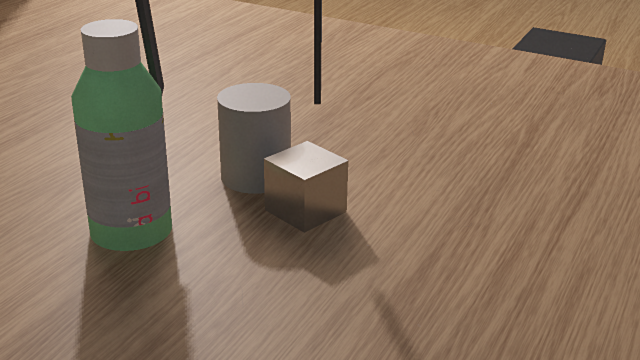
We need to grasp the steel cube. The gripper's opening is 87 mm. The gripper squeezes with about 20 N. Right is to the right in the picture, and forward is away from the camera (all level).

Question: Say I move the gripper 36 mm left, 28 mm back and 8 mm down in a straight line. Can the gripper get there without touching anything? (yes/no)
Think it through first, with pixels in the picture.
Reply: Path of the gripper's tip: (238, 96) to (168, 129)
Height above the table: 65 mm to 57 mm
After 6 mm, a finger hits the bottle at (128, 20).
Answer: no
